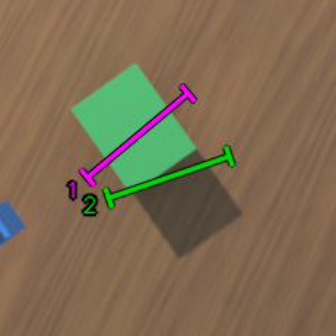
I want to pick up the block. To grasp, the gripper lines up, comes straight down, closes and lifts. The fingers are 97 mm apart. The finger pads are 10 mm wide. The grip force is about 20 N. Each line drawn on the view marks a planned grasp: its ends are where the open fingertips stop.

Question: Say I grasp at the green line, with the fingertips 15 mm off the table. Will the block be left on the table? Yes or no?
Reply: Yes
